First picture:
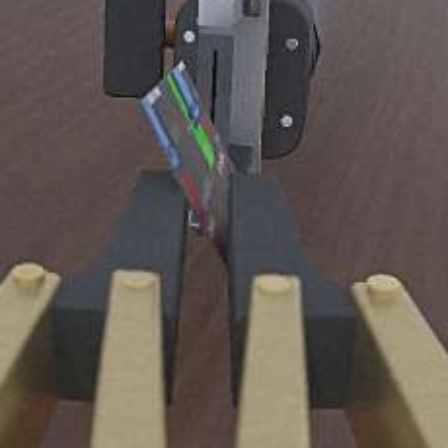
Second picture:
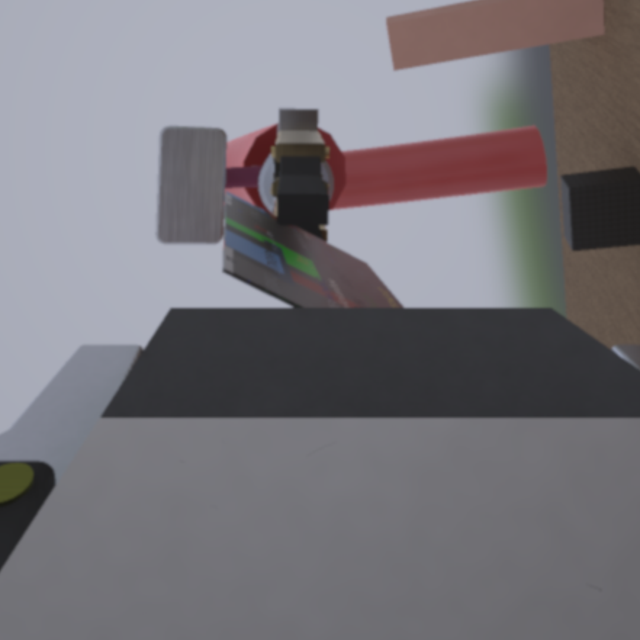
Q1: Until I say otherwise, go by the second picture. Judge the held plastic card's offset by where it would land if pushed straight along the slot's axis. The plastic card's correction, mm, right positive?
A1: 1 mm

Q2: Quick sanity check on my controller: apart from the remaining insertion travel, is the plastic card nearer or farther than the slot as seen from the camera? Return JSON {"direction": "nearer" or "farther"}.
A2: {"direction": "farther"}

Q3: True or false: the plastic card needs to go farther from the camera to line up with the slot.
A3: False

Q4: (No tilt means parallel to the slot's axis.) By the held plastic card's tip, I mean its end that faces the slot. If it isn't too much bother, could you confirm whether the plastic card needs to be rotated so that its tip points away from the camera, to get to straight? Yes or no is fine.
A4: No

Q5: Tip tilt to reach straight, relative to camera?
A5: 4° toward the camera.

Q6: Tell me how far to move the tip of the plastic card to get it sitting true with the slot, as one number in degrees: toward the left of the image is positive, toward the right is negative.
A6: 5°

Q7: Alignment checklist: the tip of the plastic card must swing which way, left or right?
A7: left

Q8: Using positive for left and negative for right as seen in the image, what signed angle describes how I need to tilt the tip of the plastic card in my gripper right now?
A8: 5°
